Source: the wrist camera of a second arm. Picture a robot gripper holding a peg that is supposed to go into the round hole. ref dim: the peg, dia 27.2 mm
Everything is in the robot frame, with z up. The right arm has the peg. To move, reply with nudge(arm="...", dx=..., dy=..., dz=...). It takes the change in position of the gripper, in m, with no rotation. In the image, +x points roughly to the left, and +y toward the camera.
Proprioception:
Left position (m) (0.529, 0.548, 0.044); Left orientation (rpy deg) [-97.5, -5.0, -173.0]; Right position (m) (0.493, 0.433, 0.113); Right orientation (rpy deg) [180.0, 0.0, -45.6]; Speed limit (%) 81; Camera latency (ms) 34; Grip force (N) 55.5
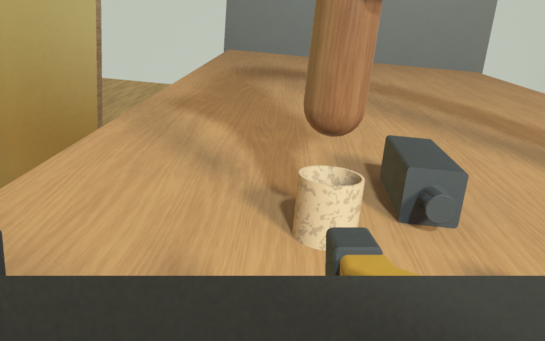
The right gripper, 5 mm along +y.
nudge(arm="right", dx=0.000, dy=0.005, dz=0.000)
